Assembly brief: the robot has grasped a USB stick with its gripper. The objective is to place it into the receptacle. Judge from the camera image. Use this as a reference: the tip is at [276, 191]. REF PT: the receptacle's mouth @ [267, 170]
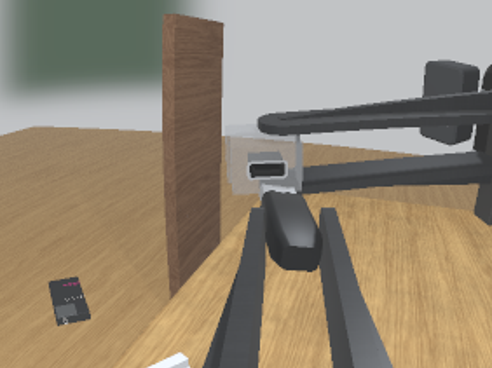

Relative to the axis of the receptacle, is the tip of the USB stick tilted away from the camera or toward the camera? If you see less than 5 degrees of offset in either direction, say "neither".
neither

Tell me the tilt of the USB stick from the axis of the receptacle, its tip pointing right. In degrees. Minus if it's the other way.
-1
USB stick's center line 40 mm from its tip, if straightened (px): [296, 253]

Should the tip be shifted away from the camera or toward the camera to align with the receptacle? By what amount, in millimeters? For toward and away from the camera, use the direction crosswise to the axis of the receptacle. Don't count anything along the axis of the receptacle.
toward, 5.3 mm

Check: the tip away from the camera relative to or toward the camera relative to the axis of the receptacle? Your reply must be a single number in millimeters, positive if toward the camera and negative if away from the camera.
-5.3

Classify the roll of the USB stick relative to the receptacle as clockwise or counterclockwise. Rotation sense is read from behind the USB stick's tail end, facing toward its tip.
clockwise
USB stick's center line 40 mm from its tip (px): [297, 249]
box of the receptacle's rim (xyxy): [249, 162, 285, 177]

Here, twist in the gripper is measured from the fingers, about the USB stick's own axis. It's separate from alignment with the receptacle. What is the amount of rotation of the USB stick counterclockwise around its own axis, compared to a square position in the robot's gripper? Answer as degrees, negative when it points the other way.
-11
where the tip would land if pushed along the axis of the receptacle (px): [273, 182]
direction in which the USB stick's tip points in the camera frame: [-0.13, -0.42, 0.90]
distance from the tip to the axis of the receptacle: 5.4 mm
